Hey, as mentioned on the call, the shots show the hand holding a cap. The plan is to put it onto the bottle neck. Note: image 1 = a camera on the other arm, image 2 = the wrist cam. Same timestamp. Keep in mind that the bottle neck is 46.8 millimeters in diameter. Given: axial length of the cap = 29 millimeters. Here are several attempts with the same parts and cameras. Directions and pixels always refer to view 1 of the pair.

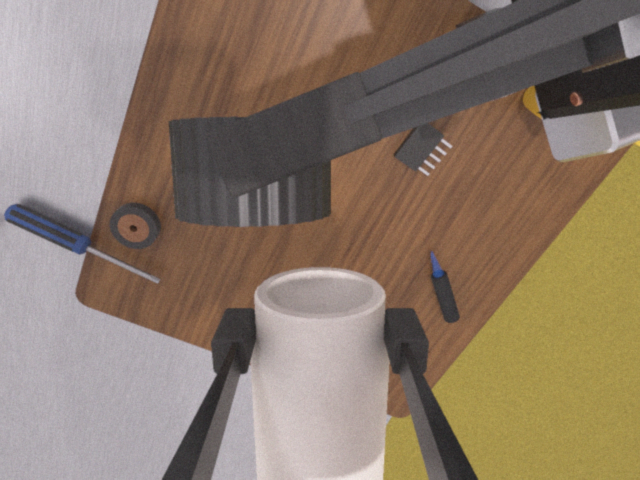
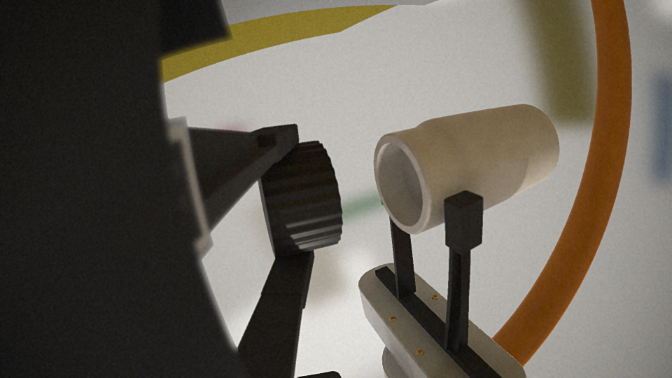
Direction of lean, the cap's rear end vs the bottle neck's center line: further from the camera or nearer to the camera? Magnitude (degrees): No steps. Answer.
5° further
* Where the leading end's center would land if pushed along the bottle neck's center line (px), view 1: [258, 291]
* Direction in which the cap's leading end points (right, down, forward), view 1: [0.00, 0.98, 0.20]

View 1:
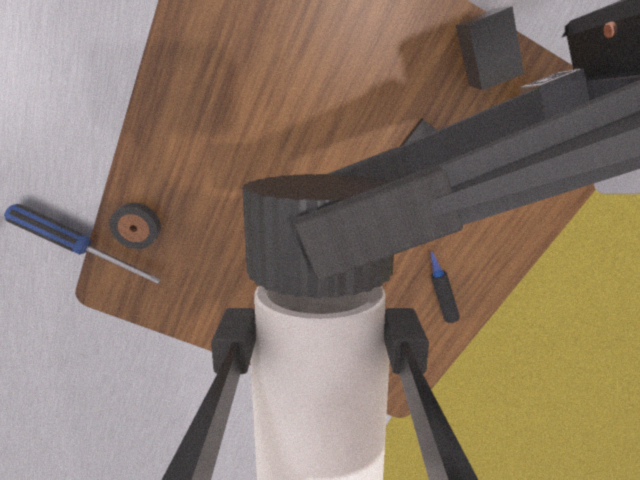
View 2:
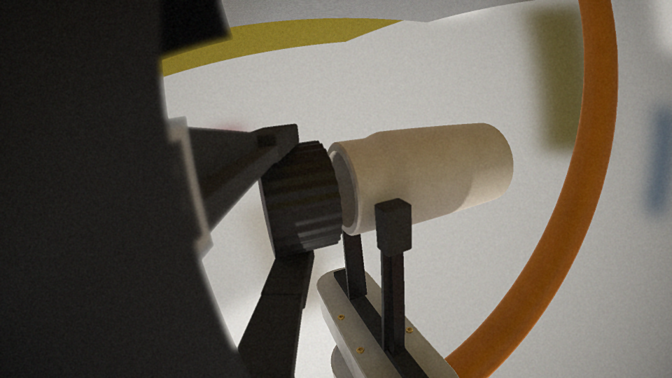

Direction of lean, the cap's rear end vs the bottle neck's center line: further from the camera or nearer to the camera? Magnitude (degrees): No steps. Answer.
0°

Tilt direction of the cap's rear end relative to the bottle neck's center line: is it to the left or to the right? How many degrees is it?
0°
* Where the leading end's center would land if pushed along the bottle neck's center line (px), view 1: [319, 289]
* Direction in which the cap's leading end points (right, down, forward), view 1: [0.00, 0.96, 0.29]
